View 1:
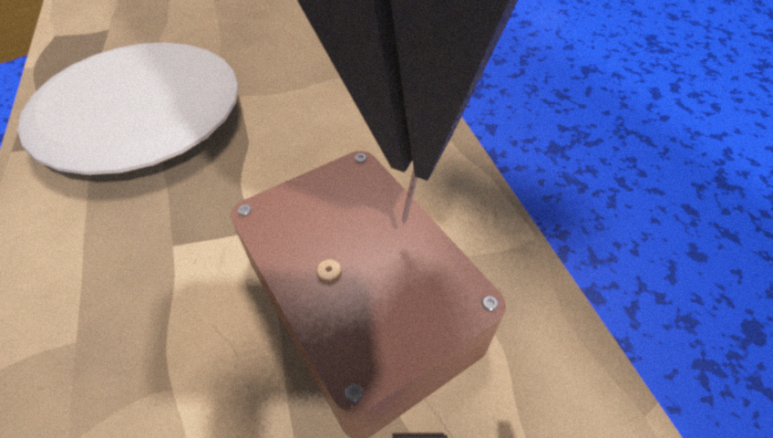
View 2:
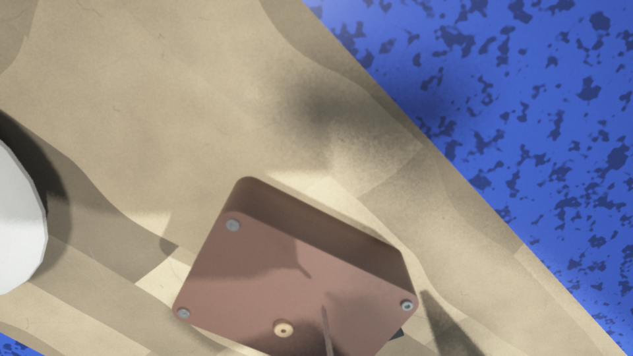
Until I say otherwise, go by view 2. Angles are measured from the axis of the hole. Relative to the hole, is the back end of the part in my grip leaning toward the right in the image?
Yes

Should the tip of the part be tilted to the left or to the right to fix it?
The tip should be tilted to the right.

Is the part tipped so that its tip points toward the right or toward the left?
Its tip points toward the left.

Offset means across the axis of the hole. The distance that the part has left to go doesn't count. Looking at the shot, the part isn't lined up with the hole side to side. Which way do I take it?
Left

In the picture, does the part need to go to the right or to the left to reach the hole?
It needs to go to the left.

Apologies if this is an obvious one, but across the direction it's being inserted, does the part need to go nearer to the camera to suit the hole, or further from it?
further

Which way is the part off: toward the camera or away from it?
Toward the camera, 22.3 mm.

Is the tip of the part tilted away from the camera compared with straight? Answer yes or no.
yes

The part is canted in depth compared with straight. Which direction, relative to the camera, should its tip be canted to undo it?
Toward the camera
